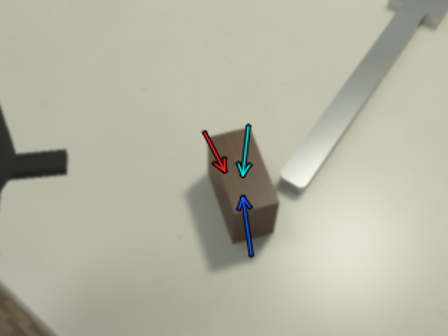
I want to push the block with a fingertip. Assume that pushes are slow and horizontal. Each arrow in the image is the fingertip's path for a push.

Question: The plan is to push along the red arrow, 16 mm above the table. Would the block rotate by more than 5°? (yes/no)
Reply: no
